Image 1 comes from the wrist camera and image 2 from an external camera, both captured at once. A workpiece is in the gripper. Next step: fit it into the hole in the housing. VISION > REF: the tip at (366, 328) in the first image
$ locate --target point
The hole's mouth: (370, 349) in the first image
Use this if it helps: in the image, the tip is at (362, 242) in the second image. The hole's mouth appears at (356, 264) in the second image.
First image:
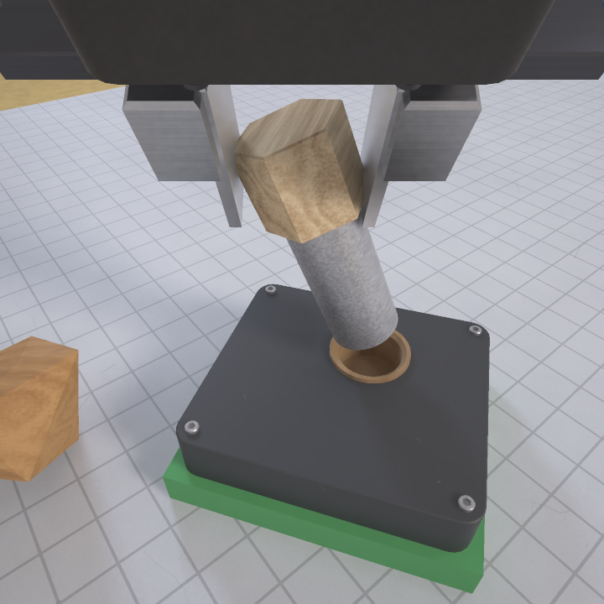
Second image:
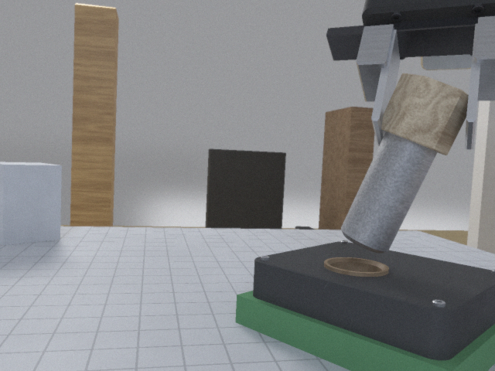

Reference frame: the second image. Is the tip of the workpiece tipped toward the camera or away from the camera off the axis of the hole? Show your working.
If it were straight, the workpiece would be seen about 80° from end-on
It's seen about 77° from end-on
Its rear end leans 80 - 77 = 3° toward the camera, so its tip points away from the camera
=> Away
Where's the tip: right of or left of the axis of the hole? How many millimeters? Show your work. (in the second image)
Tip at (362, 242), hole at (356, 264)
Gap along the axis ≈ 10.5 mm
Pushed straight in, it lands at (361, 265)
Its miss has a component of 5.2 px right
Scale that way ≈ 2.25 px/mm
Offset = 5.2 / 2.25 = 2.3 mm
=> Right, 2.3 mm
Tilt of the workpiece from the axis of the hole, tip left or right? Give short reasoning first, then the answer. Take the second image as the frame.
Tip at (362, 242)
50 mm back along its center line: (411, 141)
If it were straight, that would be at (370, 132)
The difference has a component of 41.6 px right
At about 2.37 px/mm, that's 41.6 / 2.37 = 17.6 mm
Its rear end leans asin(17.6 / 50) = 21° that way, so its tip points left
=> Left
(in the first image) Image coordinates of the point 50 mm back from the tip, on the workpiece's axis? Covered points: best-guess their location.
(317, 209)
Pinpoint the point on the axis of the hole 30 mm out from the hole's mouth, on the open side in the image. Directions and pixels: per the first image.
(378, 283)
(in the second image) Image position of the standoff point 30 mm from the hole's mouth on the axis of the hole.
(360, 199)
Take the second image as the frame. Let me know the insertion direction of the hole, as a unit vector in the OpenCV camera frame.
[-0.05, 1.00, 0.07]
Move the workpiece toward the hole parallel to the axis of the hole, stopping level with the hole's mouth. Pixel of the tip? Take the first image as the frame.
(363, 349)
